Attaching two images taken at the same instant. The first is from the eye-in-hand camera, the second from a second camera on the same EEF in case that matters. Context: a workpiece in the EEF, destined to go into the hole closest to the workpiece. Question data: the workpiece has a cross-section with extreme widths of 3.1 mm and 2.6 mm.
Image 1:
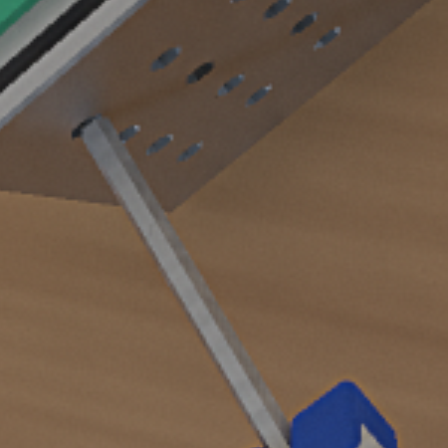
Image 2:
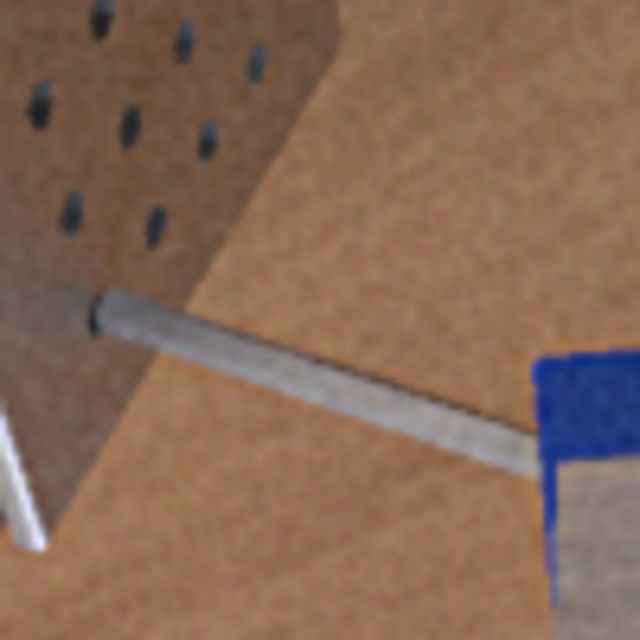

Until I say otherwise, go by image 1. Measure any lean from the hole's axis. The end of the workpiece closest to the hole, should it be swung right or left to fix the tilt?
It should be swung left.
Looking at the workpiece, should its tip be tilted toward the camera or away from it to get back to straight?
toward
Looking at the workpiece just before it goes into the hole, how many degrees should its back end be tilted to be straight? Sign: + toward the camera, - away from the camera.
-4°
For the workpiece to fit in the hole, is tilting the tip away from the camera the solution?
No
